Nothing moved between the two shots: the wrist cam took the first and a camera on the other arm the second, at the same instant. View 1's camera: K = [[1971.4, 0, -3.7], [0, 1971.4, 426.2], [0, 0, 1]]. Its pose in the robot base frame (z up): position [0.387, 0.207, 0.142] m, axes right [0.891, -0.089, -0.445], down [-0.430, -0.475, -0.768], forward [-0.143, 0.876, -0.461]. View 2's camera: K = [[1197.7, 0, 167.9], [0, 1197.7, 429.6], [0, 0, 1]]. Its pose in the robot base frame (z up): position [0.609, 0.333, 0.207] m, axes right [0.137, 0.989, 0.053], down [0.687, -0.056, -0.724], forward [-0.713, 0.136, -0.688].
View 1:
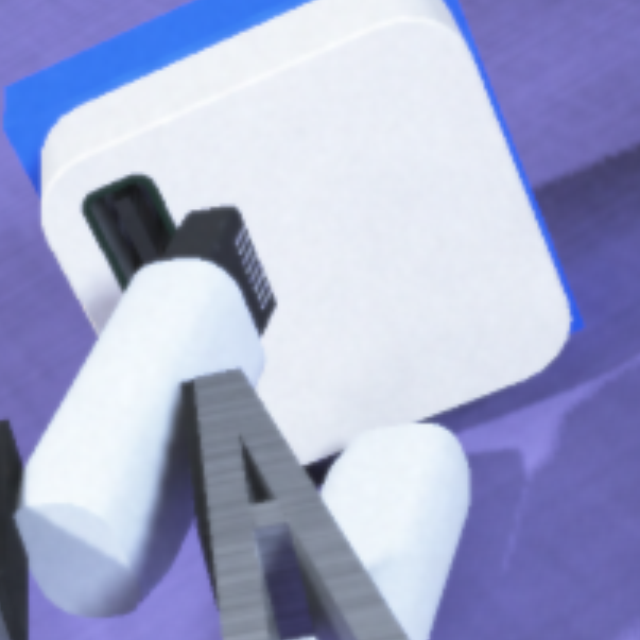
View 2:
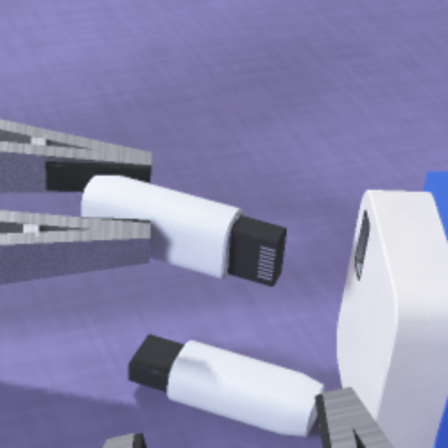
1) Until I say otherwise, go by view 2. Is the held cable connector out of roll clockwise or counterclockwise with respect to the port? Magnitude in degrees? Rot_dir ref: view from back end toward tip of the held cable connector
Clockwise, 3 degrees

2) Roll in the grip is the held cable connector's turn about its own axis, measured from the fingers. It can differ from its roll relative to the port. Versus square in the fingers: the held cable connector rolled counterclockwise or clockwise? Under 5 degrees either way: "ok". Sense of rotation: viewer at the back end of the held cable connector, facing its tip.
Counterclockwise

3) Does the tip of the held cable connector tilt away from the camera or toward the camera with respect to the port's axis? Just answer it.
Toward

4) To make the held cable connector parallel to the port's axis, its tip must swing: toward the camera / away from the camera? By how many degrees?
Away, 19 degrees

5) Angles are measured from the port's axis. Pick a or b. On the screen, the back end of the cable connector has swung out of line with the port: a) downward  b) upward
b

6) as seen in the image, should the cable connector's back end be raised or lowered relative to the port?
it should be lowered.

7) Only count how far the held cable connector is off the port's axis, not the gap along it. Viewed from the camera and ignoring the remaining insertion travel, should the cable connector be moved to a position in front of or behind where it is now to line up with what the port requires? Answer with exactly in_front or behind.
behind

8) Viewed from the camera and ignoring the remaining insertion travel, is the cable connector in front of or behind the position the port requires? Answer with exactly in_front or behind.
in_front
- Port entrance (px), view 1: [140, 240]
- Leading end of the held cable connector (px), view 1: [231, 259]
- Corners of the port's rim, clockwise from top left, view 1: [87, 202], [142, 178], [191, 277], [137, 300]
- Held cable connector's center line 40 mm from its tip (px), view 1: [106, 502]
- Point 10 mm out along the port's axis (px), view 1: [143, 279]
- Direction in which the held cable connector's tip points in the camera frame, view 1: [0.38, -0.63, 0.68]
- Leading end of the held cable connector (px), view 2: [280, 257]
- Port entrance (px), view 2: [362, 245]
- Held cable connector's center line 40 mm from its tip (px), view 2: [122, 213]
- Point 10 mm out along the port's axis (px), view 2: [321, 243]
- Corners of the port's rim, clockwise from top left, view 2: [365, 211], [369, 228], [359, 278], [355, 261]
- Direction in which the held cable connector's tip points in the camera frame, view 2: [0.92, 0.30, -0.24]
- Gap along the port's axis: 21.2 mm
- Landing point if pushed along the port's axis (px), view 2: [371, 261]
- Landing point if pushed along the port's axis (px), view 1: [217, 177]

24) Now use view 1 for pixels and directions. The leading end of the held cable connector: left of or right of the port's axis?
Right
